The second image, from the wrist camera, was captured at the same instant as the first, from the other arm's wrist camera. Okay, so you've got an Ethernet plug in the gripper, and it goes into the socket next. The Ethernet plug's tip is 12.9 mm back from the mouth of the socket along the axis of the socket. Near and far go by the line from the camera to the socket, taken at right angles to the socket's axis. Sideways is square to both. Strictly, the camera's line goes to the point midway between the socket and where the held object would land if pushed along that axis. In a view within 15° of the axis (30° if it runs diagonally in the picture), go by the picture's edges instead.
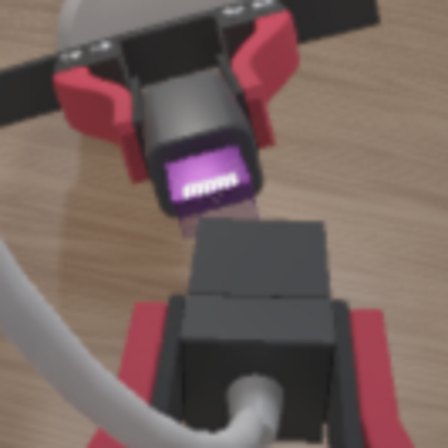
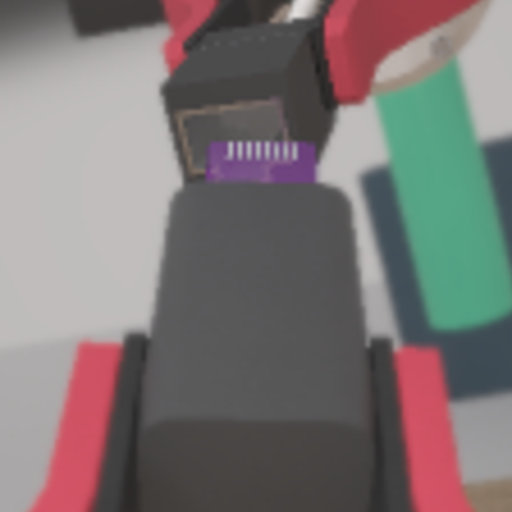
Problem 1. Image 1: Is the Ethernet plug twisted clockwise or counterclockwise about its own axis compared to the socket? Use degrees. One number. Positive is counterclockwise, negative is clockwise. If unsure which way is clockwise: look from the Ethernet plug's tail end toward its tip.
-14

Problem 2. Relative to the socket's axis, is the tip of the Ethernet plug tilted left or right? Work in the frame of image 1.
right

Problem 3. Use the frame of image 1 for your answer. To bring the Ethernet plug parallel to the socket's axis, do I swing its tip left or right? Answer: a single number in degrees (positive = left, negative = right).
10

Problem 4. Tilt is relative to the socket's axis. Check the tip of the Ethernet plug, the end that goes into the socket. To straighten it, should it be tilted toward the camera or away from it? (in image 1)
Away from it

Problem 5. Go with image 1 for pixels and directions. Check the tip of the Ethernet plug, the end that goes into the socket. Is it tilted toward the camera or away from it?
Toward the camera
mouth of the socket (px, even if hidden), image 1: (260, 269)
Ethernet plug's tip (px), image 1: (217, 211)
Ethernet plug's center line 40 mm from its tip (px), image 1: (193, 125)
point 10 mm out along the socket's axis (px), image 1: (261, 228)
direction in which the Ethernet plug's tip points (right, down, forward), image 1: [0.13, 0.38, -0.92]
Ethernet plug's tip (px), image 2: (262, 167)
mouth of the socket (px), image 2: (234, 137)
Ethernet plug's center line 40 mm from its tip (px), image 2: (256, 405)
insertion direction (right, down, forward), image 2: [0.25, -0.42, 0.87]
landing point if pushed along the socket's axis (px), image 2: (284, 125)
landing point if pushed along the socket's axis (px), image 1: (210, 262)
